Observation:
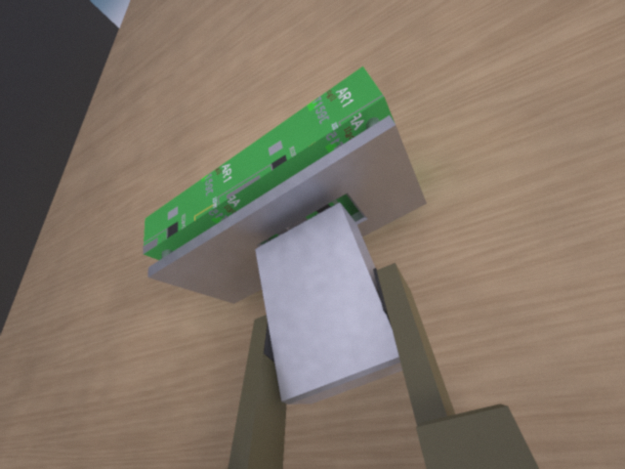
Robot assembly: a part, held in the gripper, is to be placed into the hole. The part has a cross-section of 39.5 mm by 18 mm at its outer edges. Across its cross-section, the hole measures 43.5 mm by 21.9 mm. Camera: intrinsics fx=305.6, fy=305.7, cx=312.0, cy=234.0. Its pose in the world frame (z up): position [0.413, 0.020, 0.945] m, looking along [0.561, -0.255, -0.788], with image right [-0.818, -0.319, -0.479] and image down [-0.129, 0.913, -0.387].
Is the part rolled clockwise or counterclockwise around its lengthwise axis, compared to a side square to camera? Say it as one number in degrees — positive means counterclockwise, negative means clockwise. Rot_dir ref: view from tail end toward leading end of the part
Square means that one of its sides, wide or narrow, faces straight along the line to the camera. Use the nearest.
20

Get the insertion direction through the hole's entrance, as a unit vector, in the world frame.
[0.62, -0.79, 0.00]

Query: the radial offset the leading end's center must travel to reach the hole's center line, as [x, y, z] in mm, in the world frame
[-0.5, -0.4, -7.6]

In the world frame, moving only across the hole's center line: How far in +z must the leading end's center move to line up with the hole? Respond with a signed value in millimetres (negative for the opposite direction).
-8

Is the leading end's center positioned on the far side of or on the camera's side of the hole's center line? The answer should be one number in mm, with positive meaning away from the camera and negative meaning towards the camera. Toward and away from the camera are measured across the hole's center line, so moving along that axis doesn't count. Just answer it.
-7

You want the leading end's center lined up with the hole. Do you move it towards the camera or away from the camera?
Away

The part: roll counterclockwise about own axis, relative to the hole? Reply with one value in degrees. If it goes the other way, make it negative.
-2
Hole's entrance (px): (313, 231)
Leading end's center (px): (306, 234)
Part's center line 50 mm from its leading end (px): (342, 355)
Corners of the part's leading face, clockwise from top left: (259, 246), (337, 203), (352, 221), (279, 260)
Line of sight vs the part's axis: 55°
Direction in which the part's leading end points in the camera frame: [-0.25, -0.78, 0.57]
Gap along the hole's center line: 5 mm
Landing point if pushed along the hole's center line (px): (303, 225)
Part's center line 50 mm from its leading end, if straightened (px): (343, 355)
